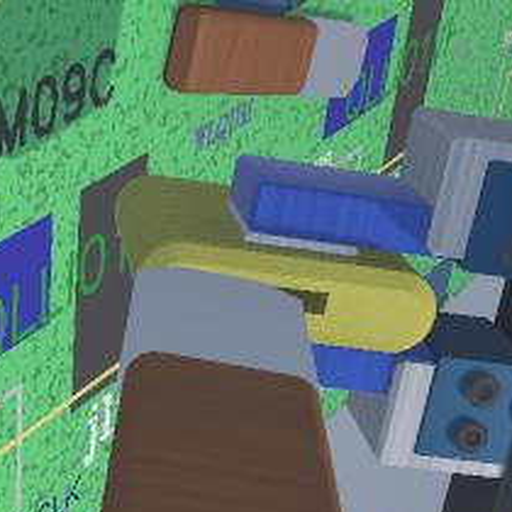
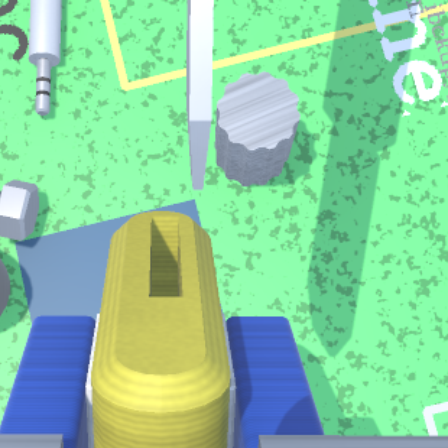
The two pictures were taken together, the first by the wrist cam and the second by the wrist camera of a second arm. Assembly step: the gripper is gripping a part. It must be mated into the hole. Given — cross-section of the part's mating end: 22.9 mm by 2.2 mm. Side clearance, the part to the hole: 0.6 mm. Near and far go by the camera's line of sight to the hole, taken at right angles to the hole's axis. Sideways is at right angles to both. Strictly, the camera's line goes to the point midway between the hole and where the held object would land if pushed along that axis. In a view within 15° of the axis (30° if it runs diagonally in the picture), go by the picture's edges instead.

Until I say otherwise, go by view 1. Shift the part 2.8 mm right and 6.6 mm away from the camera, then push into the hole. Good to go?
Not yet. Swing the part's back end 6° right and 5° away from the camera, pivoting on its tip. Then make that move, and push it straight in.
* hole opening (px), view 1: (248, 294)
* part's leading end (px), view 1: (217, 277)
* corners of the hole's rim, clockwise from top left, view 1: (169, 272), (328, 293), (324, 315), (166, 295)
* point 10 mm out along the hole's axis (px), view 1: (259, 315)
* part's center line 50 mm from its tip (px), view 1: (219, 400)
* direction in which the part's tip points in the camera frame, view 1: [0.02, -0.46, 0.89]
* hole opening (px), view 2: (165, 252)
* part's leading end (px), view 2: (196, 181)
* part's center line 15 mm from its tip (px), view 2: (198, 46)
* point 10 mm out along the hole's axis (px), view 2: (165, 166)
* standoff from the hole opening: 6.5 mm
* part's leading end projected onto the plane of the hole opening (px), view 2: (195, 232)
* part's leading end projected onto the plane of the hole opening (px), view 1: (211, 264)

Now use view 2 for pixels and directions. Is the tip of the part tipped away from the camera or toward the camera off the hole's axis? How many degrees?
toward, 8°

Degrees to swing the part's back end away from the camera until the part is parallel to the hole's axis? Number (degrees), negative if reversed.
-8
